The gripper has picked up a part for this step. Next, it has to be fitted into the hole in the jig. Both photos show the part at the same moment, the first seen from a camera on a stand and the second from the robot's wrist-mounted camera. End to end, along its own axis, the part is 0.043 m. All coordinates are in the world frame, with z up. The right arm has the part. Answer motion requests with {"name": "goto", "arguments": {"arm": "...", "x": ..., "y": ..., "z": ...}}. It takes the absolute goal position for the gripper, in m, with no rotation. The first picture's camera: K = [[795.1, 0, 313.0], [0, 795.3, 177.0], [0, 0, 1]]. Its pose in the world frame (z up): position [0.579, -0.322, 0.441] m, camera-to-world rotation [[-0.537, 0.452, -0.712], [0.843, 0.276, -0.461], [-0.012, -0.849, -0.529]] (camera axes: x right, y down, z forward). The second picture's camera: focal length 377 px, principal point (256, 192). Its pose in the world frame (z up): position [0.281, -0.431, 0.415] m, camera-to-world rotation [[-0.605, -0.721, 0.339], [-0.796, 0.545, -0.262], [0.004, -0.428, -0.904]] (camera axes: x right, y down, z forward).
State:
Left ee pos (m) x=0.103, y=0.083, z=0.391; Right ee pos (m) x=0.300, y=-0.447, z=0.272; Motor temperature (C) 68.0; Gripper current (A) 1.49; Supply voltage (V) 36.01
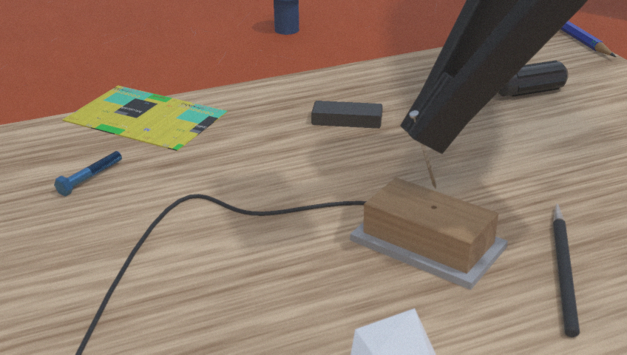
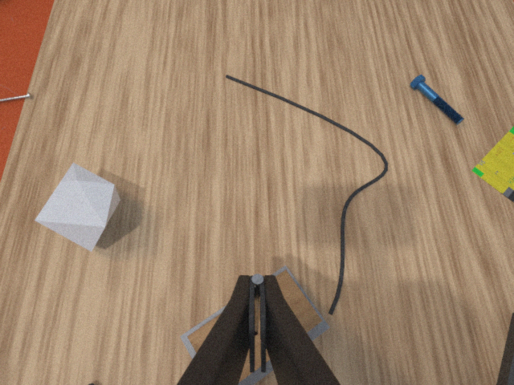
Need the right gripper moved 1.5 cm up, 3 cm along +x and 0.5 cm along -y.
{"name": "goto", "arguments": {"arm": "right", "x": 0.330, "y": -0.452, "z": 0.287}}
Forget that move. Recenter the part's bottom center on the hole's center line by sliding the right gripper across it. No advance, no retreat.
{"name": "goto", "arguments": {"arm": "right", "x": 0.301, "y": -0.447, "z": 0.272}}
